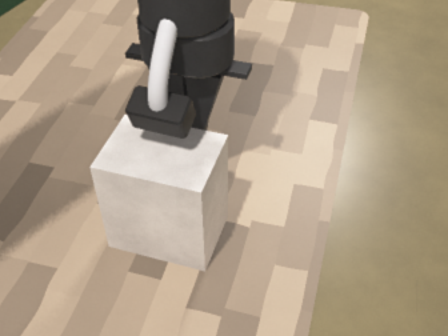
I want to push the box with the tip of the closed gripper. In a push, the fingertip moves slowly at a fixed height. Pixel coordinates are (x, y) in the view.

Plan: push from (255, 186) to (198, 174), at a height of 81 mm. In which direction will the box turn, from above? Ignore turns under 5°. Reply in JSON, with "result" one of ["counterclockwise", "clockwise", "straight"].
{"result": "straight"}
